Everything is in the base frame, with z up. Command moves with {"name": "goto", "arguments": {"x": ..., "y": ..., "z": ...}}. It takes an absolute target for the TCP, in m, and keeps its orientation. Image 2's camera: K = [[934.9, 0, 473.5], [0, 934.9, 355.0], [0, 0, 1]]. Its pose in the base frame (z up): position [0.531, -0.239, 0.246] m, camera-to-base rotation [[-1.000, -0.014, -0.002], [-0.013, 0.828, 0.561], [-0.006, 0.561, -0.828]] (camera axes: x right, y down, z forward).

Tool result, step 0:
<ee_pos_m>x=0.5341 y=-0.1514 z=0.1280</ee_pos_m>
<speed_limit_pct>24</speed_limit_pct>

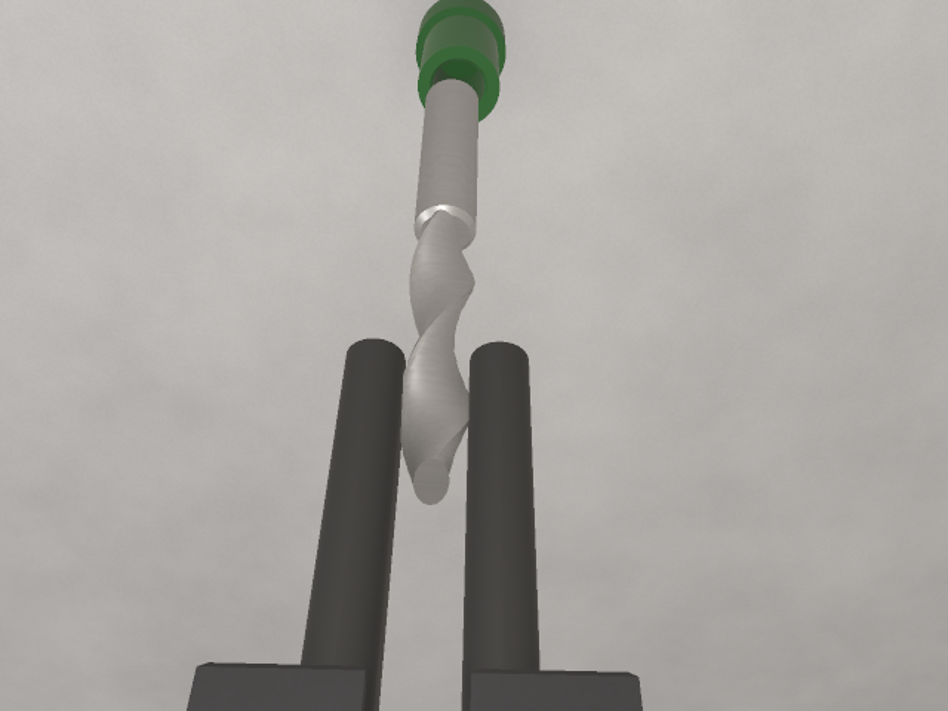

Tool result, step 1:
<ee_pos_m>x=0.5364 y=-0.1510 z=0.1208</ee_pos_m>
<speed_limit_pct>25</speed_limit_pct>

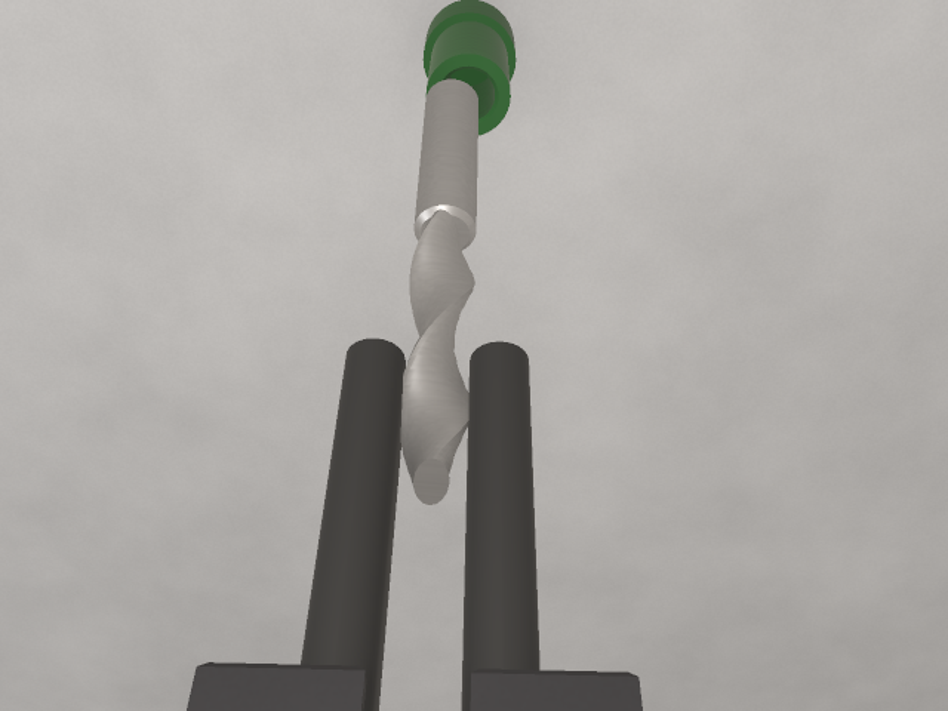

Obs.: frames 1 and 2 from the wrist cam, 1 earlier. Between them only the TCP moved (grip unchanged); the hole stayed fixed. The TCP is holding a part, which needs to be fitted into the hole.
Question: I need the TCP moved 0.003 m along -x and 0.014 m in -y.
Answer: {"name": "goto", "arguments": {"x": 0.5334, "y": -0.1650, "z": 0.1208}}
